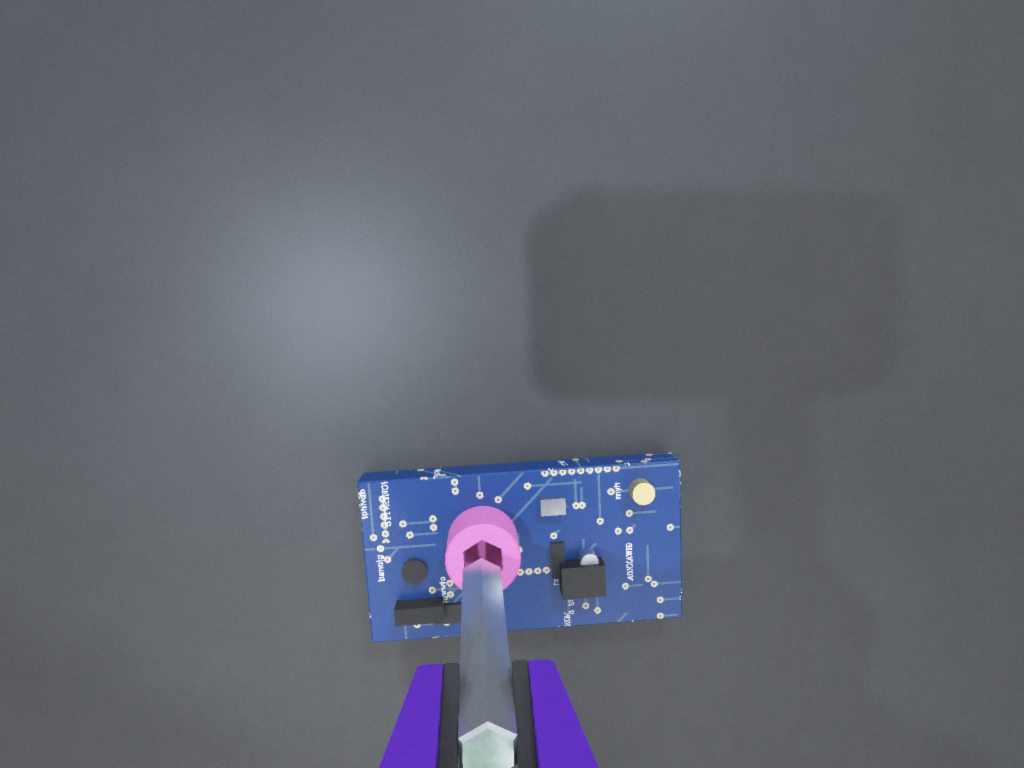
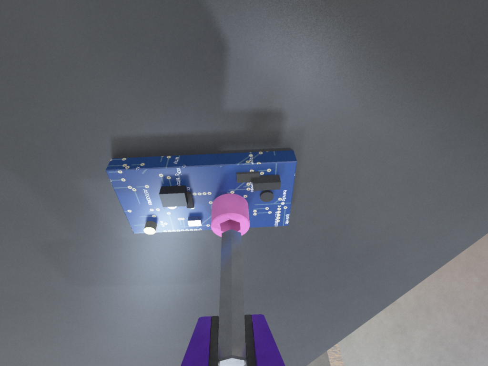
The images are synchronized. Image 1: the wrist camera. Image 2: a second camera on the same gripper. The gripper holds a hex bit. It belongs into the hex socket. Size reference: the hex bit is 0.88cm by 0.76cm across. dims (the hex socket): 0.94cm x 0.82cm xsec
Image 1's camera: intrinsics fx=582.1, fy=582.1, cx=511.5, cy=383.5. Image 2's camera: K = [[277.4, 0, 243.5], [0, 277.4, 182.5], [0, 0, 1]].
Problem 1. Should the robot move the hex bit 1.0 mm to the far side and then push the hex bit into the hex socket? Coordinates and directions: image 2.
No. Tilt the hex bit's tail end 2.9° to the far side, pivoting on its tip. Turn it 2.4° counterclockwise, as seen from its tail end. Then make that move, and slide it straight in.
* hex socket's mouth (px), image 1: (483, 560)
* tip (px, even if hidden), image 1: (481, 576)
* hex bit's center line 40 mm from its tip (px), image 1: (487, 725)
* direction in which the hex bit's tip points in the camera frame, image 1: [-0.07, -0.18, 0.98]
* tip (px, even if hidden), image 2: (231, 235)
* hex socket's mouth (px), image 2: (230, 226)
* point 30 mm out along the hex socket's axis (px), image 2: (231, 297)
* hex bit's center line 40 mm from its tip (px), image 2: (231, 344)
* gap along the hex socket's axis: 5.2 mm
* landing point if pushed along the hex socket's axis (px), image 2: (231, 225)
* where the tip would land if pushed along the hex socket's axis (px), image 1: (481, 565)
